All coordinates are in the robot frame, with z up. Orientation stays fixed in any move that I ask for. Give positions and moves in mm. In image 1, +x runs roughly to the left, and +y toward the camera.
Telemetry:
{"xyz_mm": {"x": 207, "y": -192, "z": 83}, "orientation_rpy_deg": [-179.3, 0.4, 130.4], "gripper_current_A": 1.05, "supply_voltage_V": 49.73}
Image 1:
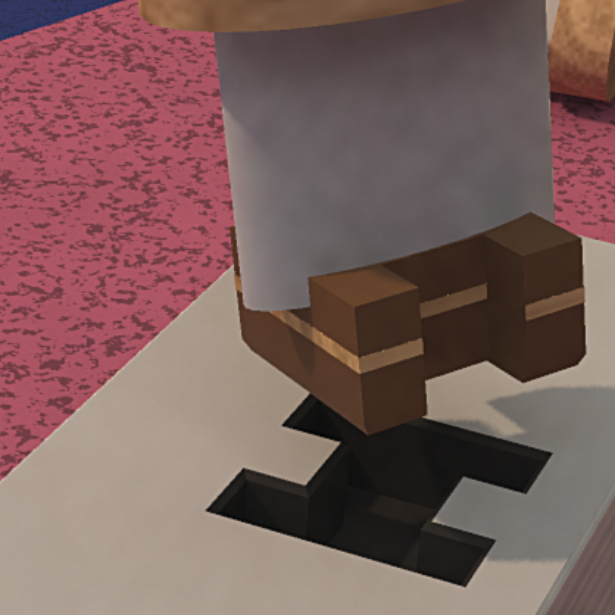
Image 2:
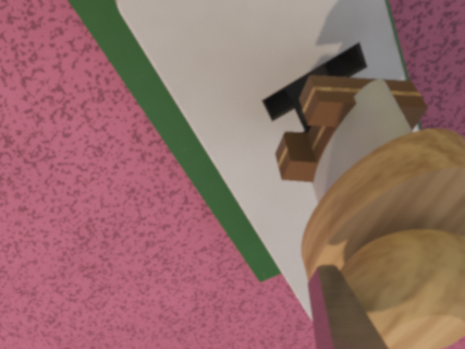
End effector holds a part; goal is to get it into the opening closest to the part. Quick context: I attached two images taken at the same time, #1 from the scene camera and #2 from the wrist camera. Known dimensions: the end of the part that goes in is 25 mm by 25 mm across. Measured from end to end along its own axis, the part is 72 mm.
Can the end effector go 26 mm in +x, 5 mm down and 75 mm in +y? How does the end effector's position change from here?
{"x": 26, "y": 75, "z": -5}
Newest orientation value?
[-179.3, 0.4, 130.4]
